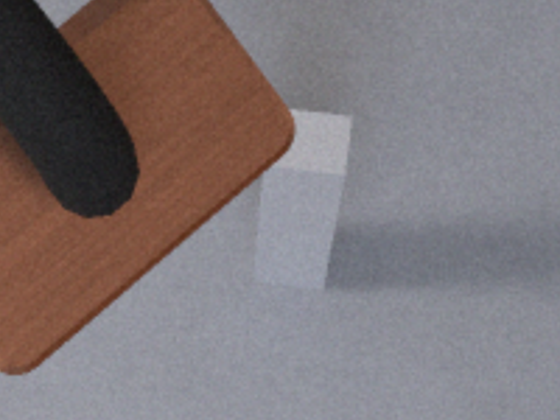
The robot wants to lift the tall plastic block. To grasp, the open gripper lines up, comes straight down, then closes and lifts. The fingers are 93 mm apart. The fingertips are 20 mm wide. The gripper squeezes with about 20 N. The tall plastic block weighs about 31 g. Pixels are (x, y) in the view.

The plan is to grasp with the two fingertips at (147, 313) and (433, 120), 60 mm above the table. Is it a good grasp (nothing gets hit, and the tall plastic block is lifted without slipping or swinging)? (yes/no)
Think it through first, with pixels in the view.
Way in: clear.
The fingers overlap it by 50 mm from their tips.
Width at the pads: 25 mm
Once gripped, the pads press on it head-on.
Weight: about 31 g
Center of mass: (298, 204), 2 mm horizontally from the middle of where it's gripped
The pads can hold that.
Answer: yes
